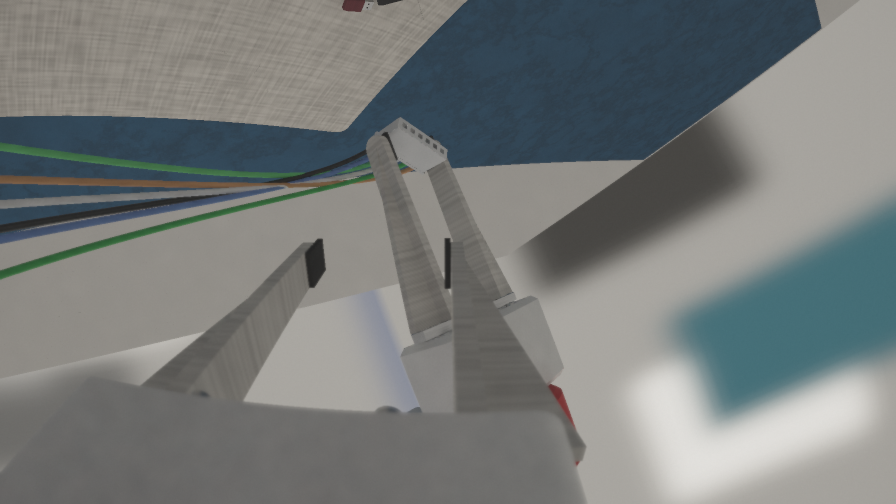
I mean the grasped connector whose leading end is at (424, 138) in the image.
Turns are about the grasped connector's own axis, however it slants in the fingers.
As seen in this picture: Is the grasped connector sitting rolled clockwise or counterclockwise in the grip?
Clockwise

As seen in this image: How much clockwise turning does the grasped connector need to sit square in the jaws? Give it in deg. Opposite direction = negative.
-30
